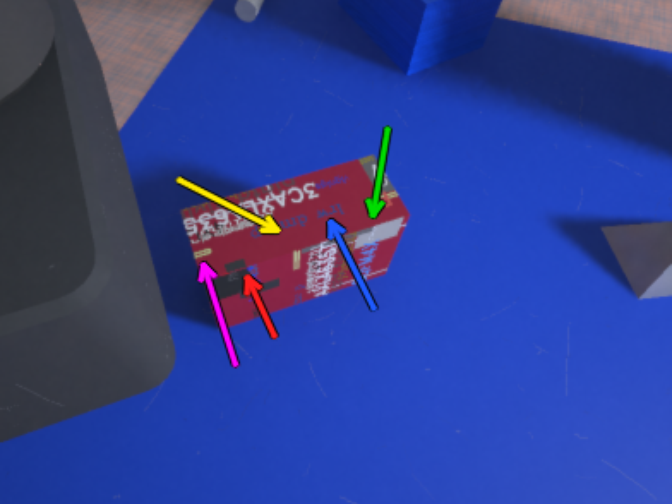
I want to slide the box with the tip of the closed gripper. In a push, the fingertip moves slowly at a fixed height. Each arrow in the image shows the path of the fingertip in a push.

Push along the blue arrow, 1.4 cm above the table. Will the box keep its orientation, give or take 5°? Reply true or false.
false

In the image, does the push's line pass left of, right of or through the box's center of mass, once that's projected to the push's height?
Right of it

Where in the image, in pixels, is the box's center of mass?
[293, 245]

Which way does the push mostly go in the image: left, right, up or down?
up

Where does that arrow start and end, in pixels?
From [374, 308] to [330, 221]
